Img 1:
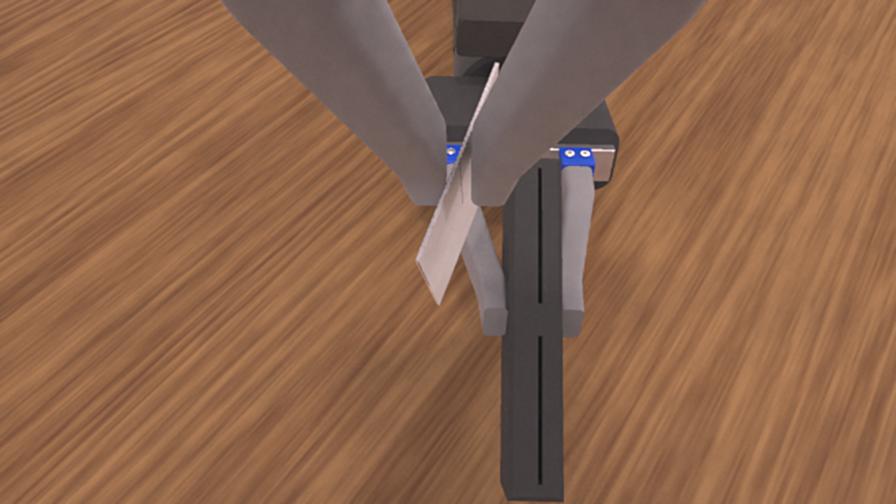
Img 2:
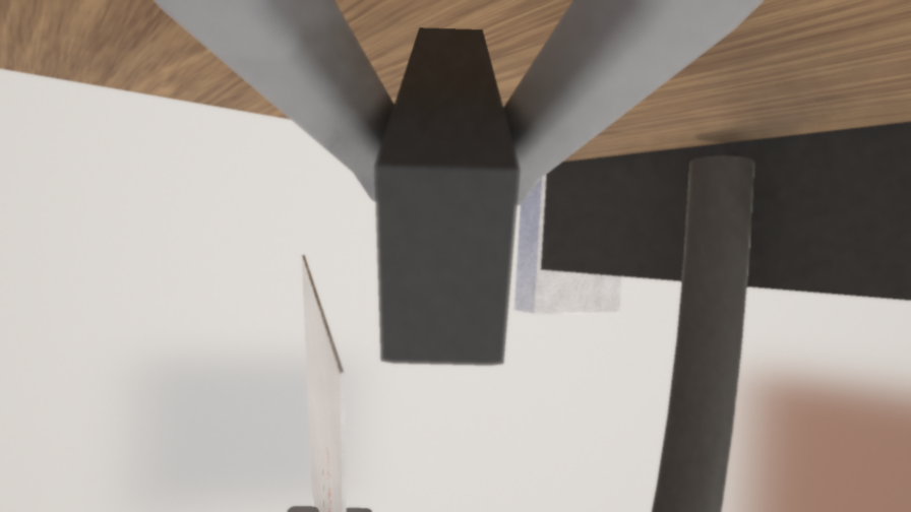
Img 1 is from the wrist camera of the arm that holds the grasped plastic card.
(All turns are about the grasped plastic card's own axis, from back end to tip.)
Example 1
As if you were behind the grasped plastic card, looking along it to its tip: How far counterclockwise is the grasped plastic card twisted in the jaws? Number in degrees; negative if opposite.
-20.4
